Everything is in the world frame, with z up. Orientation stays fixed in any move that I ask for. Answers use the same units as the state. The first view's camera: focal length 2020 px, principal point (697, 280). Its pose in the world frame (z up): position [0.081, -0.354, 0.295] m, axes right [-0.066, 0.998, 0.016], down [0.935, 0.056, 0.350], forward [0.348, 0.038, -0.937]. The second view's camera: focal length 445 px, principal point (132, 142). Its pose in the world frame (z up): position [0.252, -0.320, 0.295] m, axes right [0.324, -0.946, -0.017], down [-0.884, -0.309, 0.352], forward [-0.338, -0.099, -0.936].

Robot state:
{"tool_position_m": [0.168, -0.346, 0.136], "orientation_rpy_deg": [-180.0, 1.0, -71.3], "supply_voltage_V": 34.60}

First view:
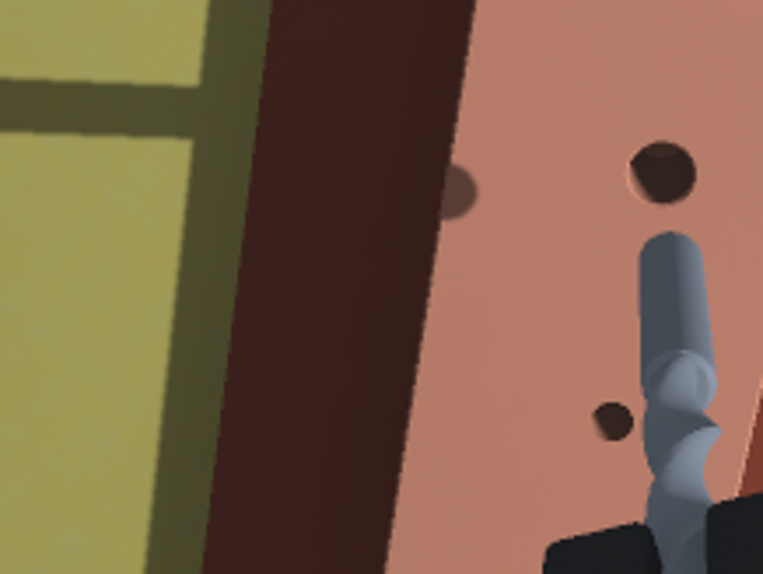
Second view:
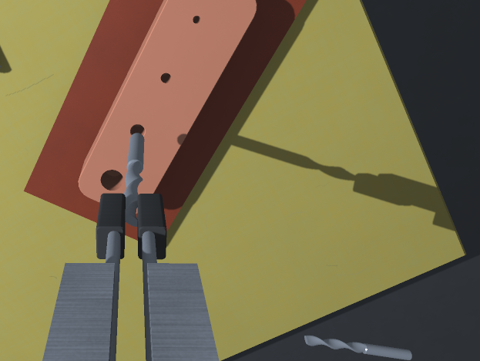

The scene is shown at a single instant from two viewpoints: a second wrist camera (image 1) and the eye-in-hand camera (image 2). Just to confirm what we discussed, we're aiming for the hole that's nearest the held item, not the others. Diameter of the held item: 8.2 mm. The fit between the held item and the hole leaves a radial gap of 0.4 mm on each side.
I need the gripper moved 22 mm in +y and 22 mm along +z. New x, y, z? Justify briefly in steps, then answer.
Now at [0.168, -0.346, 0.136]
Move by [0.000, 0.022, 0.022]
x: 0.168 + 0.000 = 0.168
y: -0.346 + 0.022 = -0.324
z: 0.136 + 0.022 = 0.158
So: [0.168, -0.324, 0.158]
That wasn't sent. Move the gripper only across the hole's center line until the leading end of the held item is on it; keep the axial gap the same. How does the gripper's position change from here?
[-0.004, -0.001, 0.000]
